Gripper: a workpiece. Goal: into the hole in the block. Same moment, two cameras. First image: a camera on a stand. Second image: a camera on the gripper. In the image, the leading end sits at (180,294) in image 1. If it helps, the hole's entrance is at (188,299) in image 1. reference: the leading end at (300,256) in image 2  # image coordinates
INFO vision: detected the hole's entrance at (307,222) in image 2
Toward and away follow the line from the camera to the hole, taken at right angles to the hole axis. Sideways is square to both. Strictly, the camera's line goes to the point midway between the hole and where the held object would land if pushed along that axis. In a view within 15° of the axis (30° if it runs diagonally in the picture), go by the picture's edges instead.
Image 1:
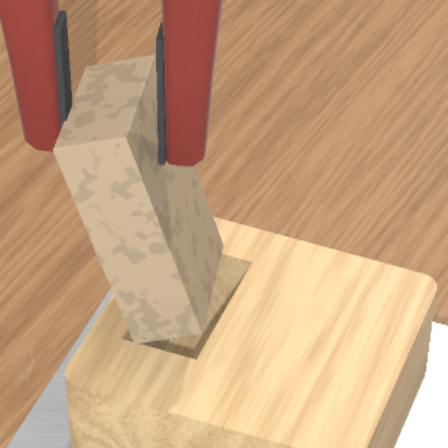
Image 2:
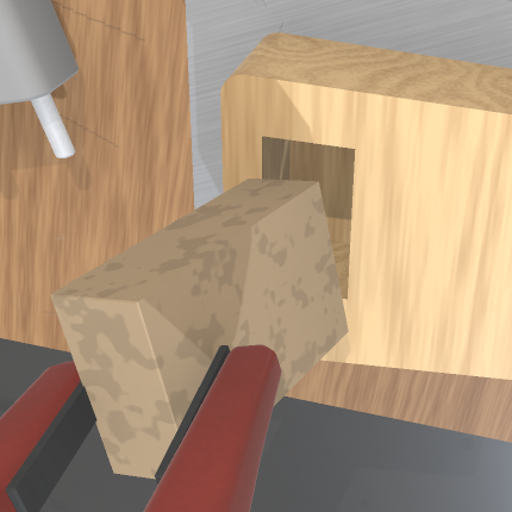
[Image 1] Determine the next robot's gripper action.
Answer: Tilt the workpiece's rear end 17° right and 8° to the near side, pivoting on its leading end. Turn it 14° clockwise, as seen from its rear end. Shift the workpiece 1.5 mm right and 3.6 mm to the far side. Then push it straight in.

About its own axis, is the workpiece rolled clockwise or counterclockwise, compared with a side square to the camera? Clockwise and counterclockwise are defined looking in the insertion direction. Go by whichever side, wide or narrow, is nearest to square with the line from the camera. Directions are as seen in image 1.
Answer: Clockwise
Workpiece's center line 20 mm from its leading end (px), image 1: (145,202)
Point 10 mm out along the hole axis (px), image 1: (188,258)
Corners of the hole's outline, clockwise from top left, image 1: (181,242), (252,262), (196,359), (121,338)
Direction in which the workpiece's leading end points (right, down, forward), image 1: [0.19, 0.74, 0.64]
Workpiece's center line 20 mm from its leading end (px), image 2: (225,315)
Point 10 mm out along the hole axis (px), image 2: (293,251)
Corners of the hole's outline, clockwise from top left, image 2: (262,136), (355,149), (347,299), (262,289)
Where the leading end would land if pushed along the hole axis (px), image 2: (306,242)
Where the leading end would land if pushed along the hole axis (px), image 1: (180,312)
